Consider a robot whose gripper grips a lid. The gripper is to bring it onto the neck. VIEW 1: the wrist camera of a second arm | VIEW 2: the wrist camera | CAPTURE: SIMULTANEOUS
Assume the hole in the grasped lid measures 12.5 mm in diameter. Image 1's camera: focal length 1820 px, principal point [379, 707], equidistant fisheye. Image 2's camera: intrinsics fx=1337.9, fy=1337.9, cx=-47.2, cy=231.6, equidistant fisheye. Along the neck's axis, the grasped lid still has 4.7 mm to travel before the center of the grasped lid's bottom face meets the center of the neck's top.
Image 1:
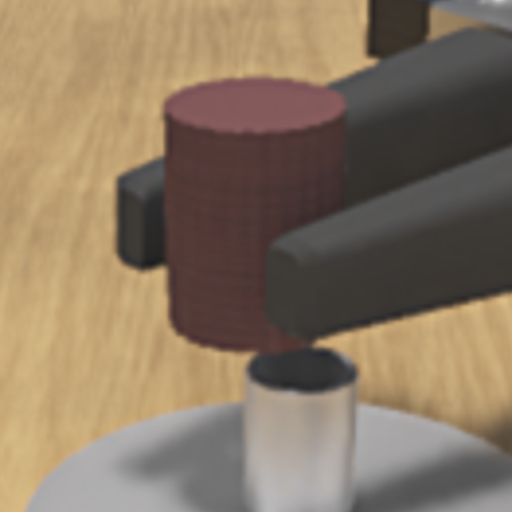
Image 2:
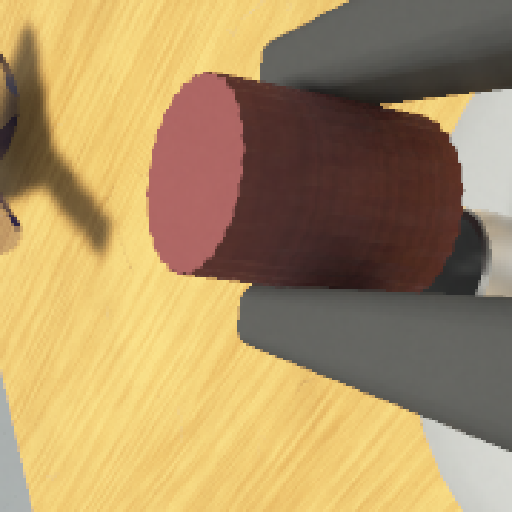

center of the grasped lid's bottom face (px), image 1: [254, 316]
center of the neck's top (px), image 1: [302, 367]
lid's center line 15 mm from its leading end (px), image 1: [254, 181]
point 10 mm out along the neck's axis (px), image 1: [304, 278]
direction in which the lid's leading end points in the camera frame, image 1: [-0.03, 0.80, 0.60]
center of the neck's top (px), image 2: [449, 267]
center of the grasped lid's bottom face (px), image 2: [404, 207]
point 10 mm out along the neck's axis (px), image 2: [367, 255]
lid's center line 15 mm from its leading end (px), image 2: [272, 185]
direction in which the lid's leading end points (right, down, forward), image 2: [0.95, 0.12, 0.30]
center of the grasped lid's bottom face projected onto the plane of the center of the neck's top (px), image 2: [441, 213]
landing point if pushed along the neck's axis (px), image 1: [253, 357]

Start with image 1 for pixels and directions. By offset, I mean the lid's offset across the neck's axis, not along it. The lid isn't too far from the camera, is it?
Yes, it is.

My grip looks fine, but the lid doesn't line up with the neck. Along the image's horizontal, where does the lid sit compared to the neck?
To the left of it.

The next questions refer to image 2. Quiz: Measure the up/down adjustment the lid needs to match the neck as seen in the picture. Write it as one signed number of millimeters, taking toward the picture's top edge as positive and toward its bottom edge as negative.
-4.9 mm
